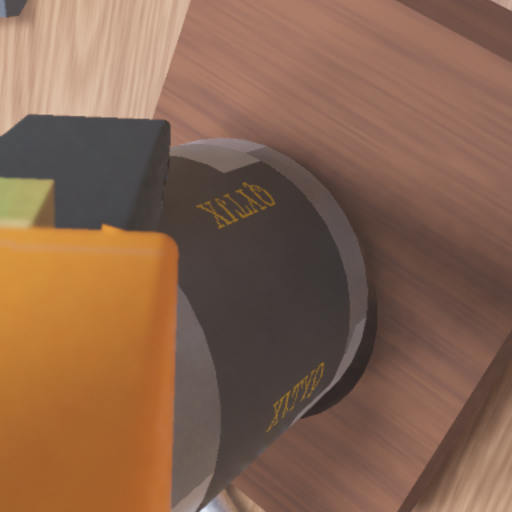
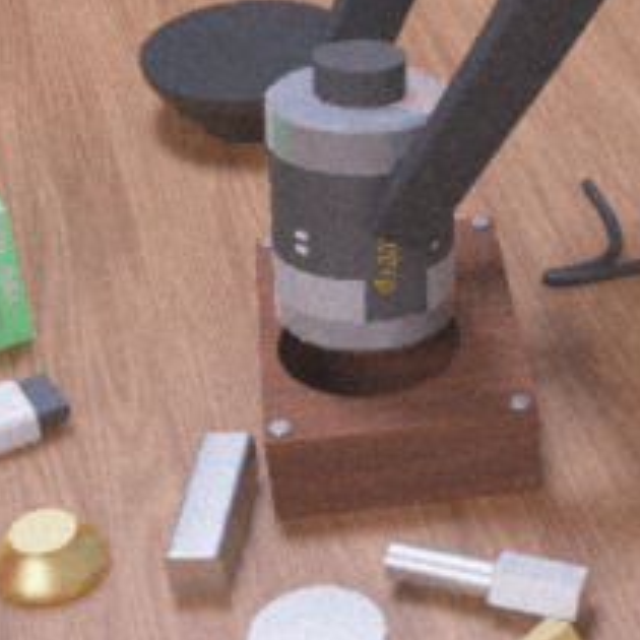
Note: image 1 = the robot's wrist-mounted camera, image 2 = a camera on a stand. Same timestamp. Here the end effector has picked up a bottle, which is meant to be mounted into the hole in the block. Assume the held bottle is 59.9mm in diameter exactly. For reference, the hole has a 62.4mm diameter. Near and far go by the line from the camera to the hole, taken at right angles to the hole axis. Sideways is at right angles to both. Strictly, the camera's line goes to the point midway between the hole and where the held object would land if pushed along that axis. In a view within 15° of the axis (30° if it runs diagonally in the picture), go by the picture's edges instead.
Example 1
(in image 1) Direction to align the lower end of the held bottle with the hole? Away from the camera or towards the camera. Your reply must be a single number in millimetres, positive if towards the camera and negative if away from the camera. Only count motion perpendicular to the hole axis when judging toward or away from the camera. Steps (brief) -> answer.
Image 1: leading end at (234, 278), hole at (247, 288)
Image 2: leading end at (364, 312), hole at (369, 341)
Let g be the gap along the axis, d the offset away from image 1's camera, and s the offset downward in image 1
s ≈ -3.2 mm
In image 1 it looks 1.3 mm out along the axis: 0.64 g + 0.77 d + 0.01 s = 1.3
In image 2 it looks 9.9 mm out along the axis: 0.81 g - 0.51 d - 0.29 s = 9.9
Solving: g = 8.0 mm, d = -4.9 mm
Answer: -4.9

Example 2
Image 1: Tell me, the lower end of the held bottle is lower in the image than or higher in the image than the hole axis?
Higher

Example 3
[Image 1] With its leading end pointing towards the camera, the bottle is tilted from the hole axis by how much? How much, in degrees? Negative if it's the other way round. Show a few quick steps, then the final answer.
If it were straight, the bottle would be seen about 40° from end-on
It's seen about 31° from end-on
Its tail end leans 40 - 31 = 9° towards the camera, so its leading end points away from the camera
Answer: -9
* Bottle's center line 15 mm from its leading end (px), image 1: (200, 297)
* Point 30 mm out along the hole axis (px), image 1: (163, 338)
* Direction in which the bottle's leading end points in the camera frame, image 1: [0.47, -0.20, 0.86]
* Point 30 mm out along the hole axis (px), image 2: (361, 267)
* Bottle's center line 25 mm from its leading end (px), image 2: (363, 245)
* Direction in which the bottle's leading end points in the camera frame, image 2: [-0.03, 0.86, 0.51]
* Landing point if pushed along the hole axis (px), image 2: (366, 331)
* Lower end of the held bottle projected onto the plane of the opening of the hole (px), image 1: (255, 267)
